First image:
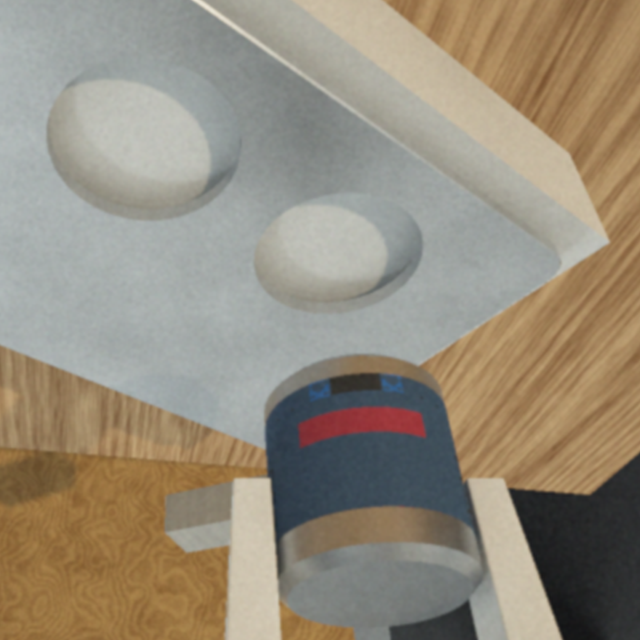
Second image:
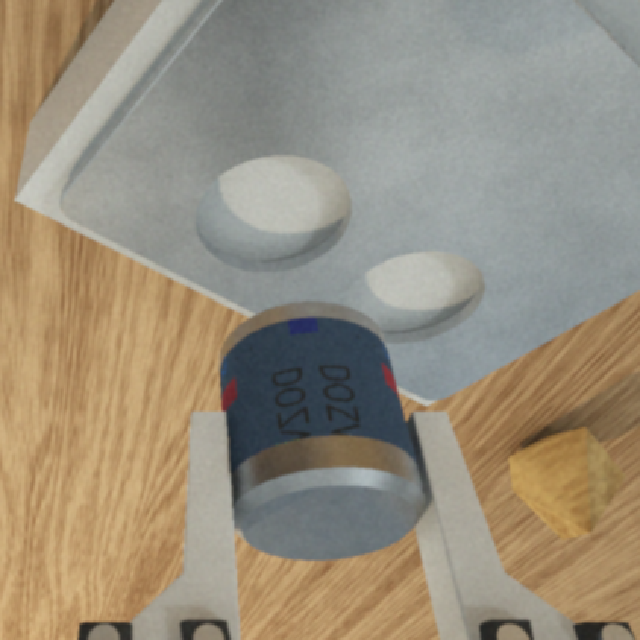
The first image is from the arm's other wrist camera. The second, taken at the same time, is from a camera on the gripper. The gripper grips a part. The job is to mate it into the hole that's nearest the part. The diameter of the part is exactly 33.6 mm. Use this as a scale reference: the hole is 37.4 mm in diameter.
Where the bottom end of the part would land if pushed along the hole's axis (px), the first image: [330, 256]
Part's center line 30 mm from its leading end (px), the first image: [371, 547]
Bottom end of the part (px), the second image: [299, 348]
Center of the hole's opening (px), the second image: [273, 218]
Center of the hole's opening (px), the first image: [337, 258]

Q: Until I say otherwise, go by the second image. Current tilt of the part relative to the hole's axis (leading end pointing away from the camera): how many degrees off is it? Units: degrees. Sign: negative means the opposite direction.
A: 0

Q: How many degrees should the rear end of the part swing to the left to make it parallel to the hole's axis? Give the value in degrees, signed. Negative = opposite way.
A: 0
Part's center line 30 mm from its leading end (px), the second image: [320, 480]
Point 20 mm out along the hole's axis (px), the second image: [282, 279]
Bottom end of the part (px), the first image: [350, 401]
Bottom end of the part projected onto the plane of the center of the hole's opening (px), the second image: [279, 220]
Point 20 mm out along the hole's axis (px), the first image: [347, 327]
